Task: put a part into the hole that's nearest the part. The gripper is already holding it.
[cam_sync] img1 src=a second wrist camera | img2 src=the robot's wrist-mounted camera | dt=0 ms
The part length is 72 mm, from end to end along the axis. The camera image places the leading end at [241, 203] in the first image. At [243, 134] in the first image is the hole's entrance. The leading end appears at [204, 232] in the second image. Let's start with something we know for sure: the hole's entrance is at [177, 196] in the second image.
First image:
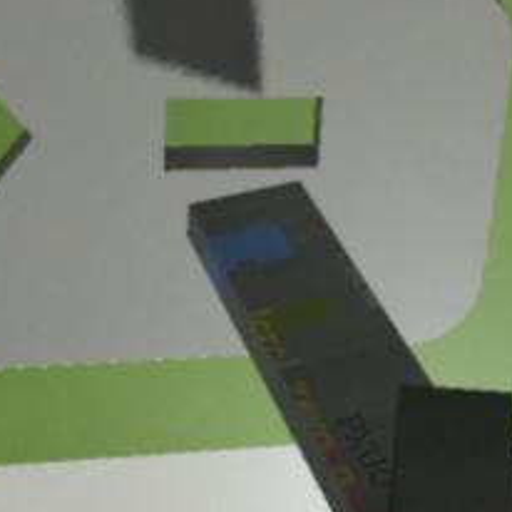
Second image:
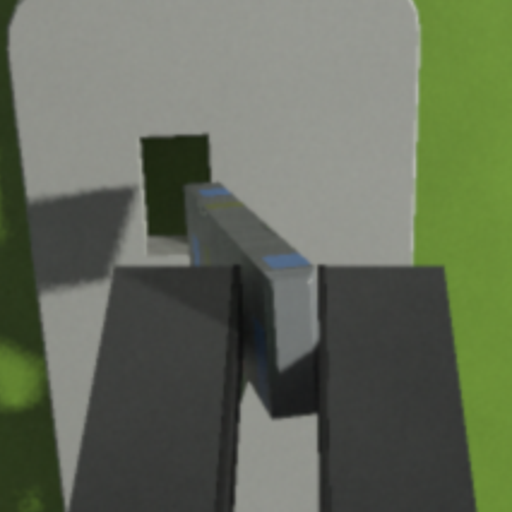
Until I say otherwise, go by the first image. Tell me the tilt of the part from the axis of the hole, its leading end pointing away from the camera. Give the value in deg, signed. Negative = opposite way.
-11
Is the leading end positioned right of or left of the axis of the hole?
left
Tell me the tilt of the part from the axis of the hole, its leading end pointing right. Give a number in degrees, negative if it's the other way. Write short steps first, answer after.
Leading end at [241, 203]
30 mm back along its center line: [330, 354]
If it were straight, that would be at [260, 340]
The difference has a component of 68.0 px right
At about 8.35 px/mm, that's 68.0 / 8.35 = 8.1 mm
Its tail end leans asin(8.1 / 30) = 16° that way, so its leading end points left
So: -16
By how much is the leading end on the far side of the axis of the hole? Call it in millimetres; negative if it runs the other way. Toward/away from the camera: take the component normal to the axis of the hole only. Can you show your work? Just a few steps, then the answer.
The first image: leading end at [241, 203], hole at [243, 134]
The second image: leading end at [204, 232], hole at [177, 196]
Let g be the gap along the axis, d the offset away from the first image's camera, and s the offset to the right in the first image
s ≈ -1.7 mm
In the first image it looks 9.5 mm out along the axis: 0.5 g + 0.87 d + 0.01 s = 9.5
In the second image it looks 4.5 mm across the axis (right is positive): 0.98 d - 0.22 s = 4.5
Solving: g = 11.7 mm, d = 4.2 mm
So: 4.2
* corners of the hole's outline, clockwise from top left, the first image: [164, 98], [323, 97], [318, 167], [164, 171]
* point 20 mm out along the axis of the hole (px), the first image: [255, 208]
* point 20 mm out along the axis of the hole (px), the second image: [176, 252]
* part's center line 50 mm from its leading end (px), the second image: [258, 300]
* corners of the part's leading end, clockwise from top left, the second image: [189, 189], [213, 187], [219, 274], [195, 277]
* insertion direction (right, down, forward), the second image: [-0.09, -0.44, 0.89]
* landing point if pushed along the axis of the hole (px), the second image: [203, 200]
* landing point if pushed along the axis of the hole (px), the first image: [235, 160]
